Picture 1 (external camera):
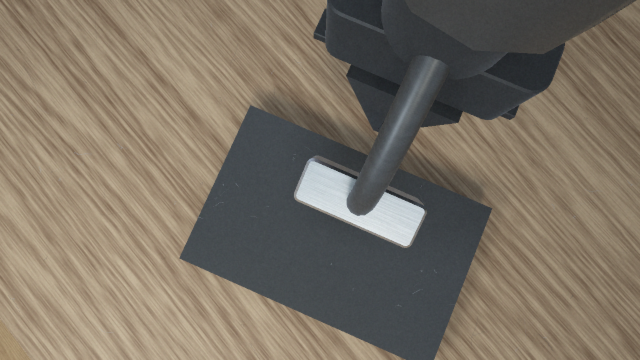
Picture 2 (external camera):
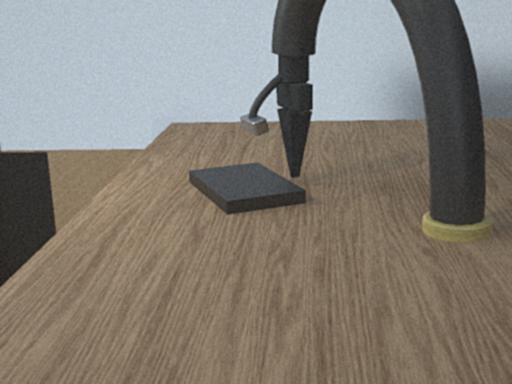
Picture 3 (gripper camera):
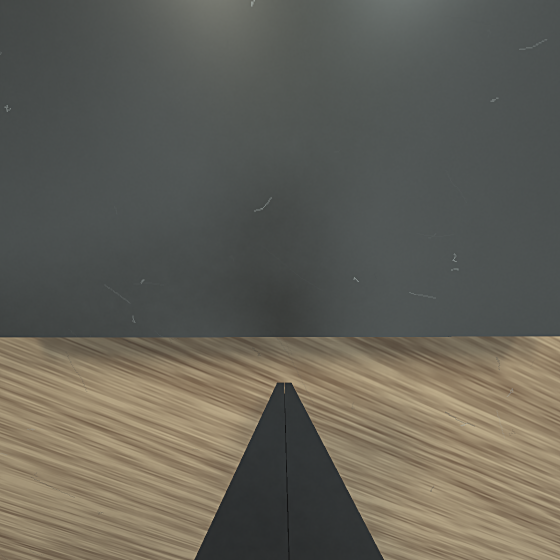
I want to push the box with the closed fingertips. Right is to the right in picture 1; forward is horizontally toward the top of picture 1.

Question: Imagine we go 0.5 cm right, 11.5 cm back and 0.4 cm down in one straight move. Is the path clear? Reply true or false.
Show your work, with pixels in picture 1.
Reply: Path of the gripper's tip: (379, 123) to (387, 268)
Height above the table: 1.4 cm to 1.0 cm
After 2.4 cm, a finger hits the box at (384, 162).
Answer: false
